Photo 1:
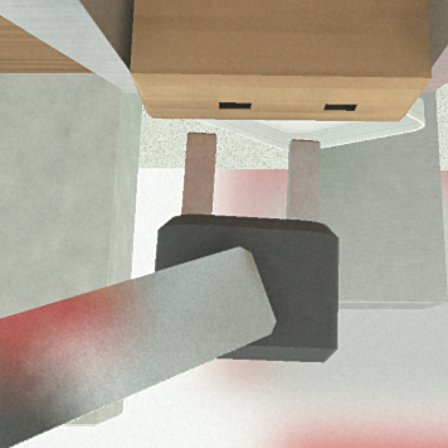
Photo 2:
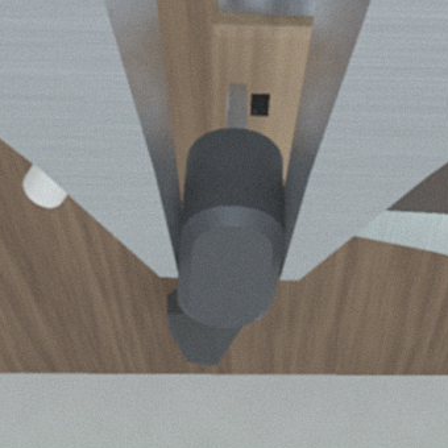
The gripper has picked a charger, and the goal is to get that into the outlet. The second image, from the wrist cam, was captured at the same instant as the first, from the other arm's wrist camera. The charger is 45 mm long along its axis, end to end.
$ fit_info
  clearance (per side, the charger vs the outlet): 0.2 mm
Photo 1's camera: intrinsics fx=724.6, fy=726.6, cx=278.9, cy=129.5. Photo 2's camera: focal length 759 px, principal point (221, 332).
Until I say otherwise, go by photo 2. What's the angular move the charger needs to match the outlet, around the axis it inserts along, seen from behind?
4 degrees counterclockwise
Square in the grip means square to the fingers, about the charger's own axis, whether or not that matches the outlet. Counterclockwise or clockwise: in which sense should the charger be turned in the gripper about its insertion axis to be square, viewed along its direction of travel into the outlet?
Counterclockwise
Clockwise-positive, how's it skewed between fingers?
+4°
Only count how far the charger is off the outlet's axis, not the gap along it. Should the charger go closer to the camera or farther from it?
Farther
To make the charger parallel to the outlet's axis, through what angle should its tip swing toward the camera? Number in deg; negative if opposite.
+2
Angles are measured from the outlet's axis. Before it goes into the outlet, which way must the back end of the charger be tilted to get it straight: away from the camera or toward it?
The back end must be tilted 2° away from the camera.
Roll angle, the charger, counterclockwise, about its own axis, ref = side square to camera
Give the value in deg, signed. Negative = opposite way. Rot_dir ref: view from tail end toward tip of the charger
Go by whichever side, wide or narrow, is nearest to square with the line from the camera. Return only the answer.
-4
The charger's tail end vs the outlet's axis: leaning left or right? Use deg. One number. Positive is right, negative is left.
0
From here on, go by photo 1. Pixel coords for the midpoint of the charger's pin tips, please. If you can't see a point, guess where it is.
(253, 138)
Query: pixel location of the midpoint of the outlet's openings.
(287, 106)
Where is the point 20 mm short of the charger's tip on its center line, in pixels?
(249, 231)
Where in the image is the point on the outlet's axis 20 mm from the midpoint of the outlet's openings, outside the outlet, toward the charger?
(288, 201)
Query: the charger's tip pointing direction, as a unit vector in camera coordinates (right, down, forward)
[0.04, -0.96, 0.29]
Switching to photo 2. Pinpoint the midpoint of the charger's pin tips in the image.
(232, 132)
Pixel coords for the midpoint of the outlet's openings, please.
(257, 140)
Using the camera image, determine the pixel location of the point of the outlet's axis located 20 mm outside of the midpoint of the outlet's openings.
(257, 200)
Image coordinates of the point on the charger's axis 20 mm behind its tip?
(230, 192)
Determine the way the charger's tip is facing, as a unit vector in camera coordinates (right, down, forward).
[0.03, -0.81, 0.58]
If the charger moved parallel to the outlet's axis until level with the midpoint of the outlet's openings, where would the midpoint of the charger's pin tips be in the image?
(232, 117)
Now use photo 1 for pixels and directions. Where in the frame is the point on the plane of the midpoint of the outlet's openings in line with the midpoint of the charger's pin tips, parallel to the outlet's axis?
(253, 115)
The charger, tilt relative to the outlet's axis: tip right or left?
right
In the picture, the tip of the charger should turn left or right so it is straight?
left
